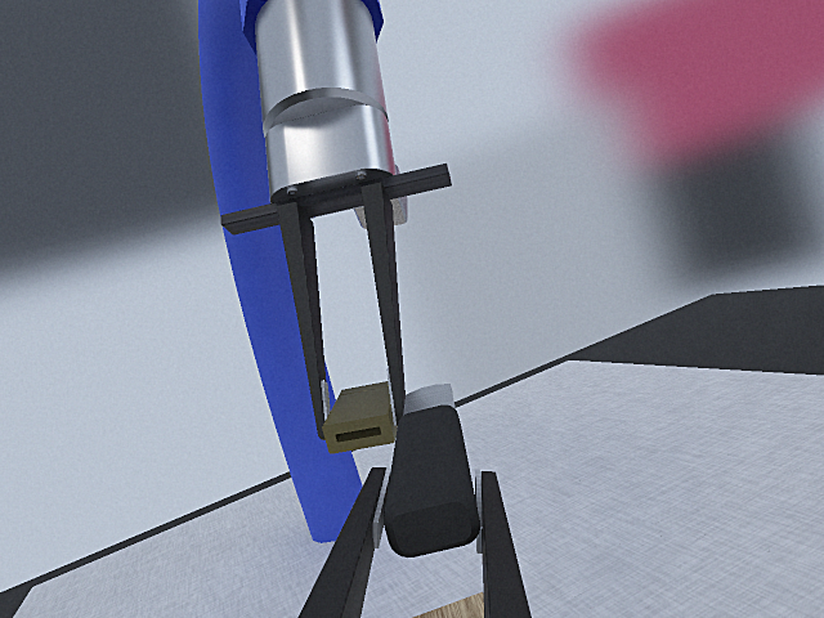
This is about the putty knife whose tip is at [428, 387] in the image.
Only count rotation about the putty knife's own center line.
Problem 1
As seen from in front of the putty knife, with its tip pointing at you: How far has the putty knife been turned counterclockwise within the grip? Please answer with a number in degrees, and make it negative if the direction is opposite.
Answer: -14.6
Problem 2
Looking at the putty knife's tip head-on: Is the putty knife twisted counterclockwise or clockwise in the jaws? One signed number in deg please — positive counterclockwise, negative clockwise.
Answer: -14.6
